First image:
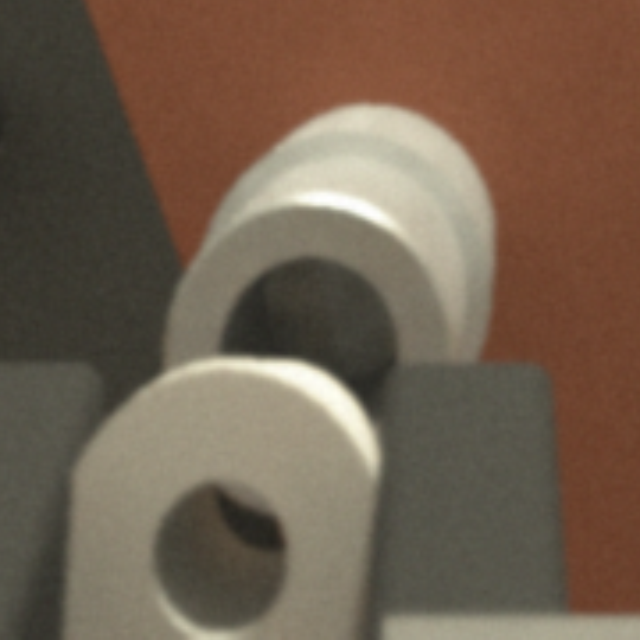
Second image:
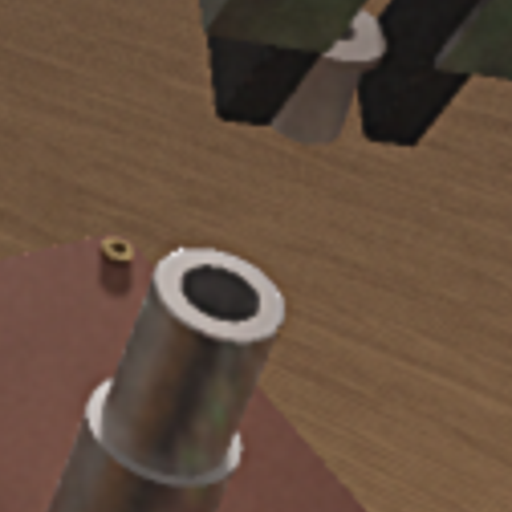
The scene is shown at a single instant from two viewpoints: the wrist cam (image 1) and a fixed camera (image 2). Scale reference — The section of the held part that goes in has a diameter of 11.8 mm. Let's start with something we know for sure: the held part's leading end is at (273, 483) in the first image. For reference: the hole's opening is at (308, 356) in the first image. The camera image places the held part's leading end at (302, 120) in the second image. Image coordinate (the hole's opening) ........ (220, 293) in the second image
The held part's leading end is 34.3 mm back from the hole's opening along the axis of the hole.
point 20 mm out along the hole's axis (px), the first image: (275, 419)
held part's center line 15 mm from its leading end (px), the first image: (226, 550)
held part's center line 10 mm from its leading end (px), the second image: (321, 65)
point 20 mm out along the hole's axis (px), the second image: (261, 192)
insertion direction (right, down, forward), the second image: [-0.30, 0.79, 0.53]
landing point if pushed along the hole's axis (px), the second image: (230, 295)
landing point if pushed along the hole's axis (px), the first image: (330, 360)
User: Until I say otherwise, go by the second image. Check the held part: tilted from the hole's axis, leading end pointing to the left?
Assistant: no
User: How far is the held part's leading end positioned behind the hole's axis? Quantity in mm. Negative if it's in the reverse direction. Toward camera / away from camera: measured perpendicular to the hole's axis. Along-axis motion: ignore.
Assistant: +0.5
